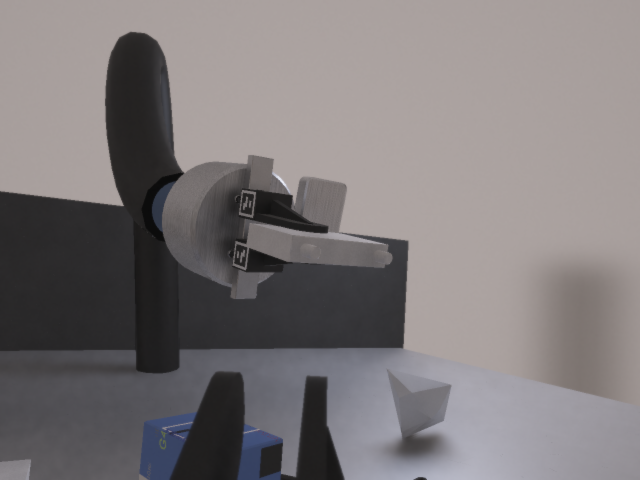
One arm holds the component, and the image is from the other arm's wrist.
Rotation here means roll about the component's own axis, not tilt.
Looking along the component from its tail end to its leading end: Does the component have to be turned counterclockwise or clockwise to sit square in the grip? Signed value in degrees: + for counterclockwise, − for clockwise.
-1
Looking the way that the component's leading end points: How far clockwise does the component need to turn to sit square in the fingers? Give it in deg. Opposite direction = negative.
1
